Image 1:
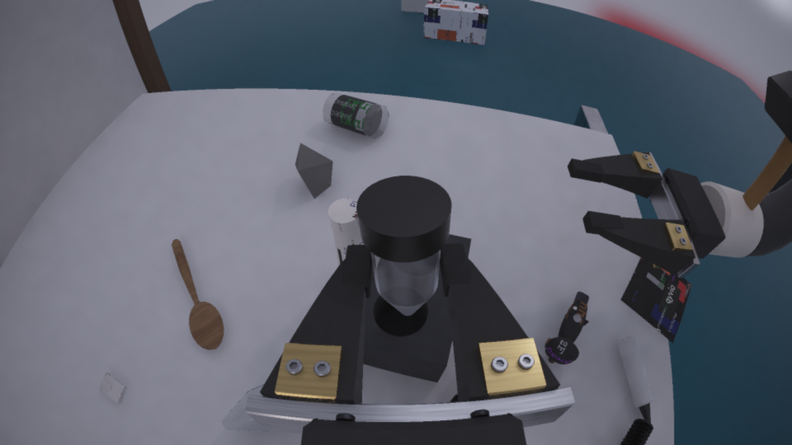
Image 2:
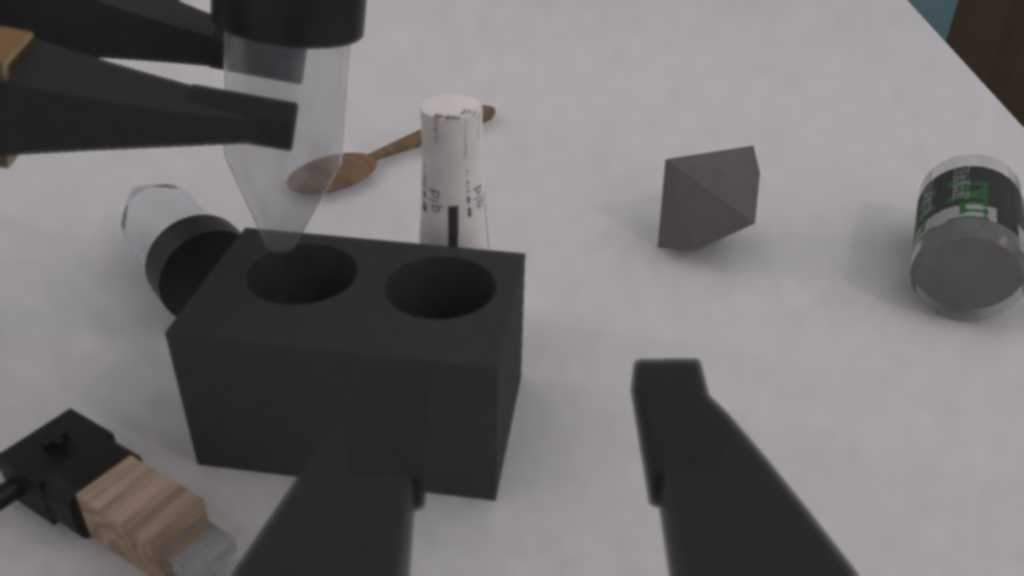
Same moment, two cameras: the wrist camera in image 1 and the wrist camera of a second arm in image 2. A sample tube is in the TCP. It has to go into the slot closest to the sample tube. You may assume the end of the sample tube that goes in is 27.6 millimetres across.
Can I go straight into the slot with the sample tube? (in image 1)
Not yet. Swing the sample tube's rear end 2.3 degrees right and 8.7 degrees closer to the camera, pivoting on its tip. Shift the sample tube 3.6 mm left and 4.0 mm farther from the camera. Then guide it straight in.

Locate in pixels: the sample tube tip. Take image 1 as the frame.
[407, 309]

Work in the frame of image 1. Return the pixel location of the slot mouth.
[400, 310]

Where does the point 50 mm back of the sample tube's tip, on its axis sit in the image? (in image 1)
[405, 241]

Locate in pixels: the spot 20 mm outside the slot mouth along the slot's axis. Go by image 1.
[400, 294]

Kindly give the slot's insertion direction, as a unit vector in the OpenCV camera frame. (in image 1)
[0.00, 0.63, 0.78]

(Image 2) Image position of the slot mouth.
[302, 272]

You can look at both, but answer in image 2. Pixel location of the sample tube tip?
[280, 245]

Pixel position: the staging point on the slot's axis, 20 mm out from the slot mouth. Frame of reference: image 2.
[293, 206]

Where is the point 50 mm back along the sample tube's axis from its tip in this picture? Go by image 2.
[287, 53]

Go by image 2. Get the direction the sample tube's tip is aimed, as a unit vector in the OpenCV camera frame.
[-0.17, 0.84, 0.51]

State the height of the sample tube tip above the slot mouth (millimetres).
10.9 mm

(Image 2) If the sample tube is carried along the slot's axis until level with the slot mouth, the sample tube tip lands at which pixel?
[285, 280]

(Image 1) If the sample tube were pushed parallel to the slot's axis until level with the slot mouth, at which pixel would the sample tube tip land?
[407, 317]
